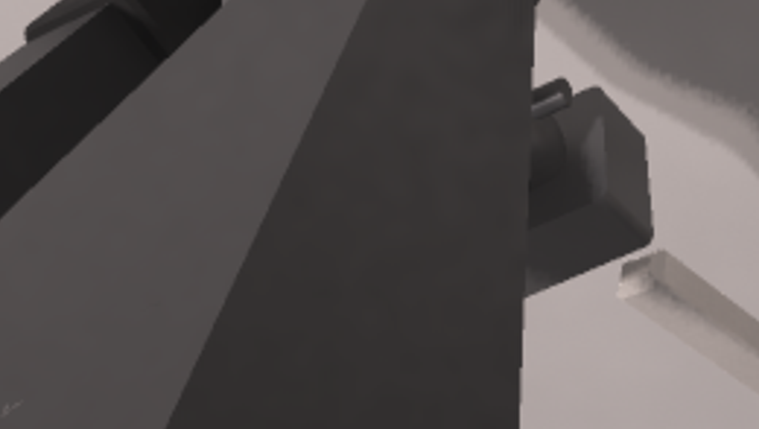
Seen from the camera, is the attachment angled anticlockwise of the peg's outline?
Yes
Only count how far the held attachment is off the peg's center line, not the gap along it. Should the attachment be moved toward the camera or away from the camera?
toward the camera
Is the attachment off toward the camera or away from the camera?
away from the camera
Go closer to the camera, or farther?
Closer.
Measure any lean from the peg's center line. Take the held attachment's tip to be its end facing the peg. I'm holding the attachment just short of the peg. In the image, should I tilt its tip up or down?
Up
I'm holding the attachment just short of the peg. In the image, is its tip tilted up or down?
Down
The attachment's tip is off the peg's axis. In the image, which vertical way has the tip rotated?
Down
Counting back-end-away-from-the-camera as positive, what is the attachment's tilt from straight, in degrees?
-7 degrees
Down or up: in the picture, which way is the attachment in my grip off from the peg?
up
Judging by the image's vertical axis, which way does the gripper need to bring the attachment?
Down
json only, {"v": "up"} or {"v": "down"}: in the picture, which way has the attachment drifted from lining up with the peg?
{"v": "up"}
